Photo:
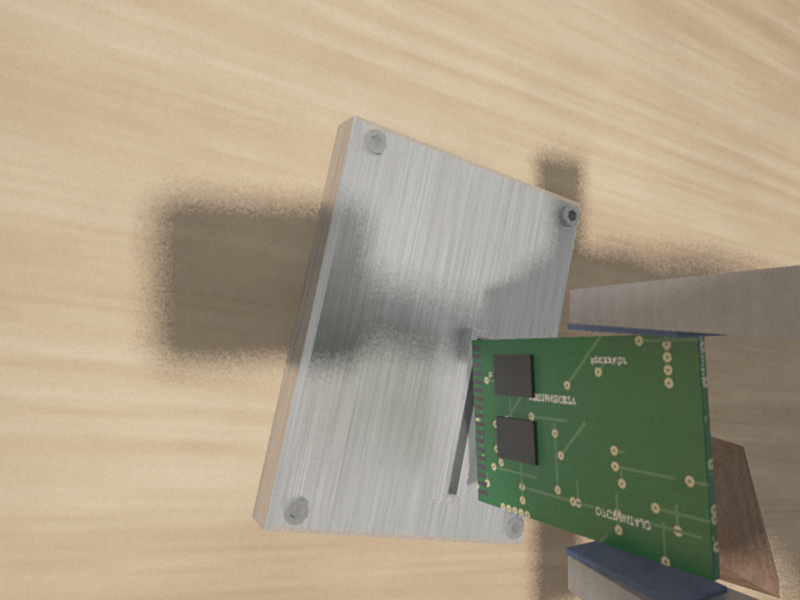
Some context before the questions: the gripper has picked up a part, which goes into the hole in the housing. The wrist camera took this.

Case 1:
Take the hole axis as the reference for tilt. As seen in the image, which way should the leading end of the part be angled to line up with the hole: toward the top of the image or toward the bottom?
top
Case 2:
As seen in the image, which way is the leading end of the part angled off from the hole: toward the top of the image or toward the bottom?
bottom
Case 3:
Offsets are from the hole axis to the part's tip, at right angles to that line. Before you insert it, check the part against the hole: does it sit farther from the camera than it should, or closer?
Closer
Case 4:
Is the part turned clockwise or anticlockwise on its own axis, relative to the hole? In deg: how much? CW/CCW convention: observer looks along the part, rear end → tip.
anticlockwise, 13°
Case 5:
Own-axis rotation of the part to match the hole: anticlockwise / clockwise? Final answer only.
clockwise
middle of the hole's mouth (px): (468, 416)
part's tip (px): (477, 419)
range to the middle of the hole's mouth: 16.4 cm
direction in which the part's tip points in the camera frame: [-0.49, 0.08, 0.87]
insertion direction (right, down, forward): [-0.47, -0.01, 0.88]
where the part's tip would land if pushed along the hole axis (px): (464, 415)
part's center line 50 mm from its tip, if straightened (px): (640, 469)
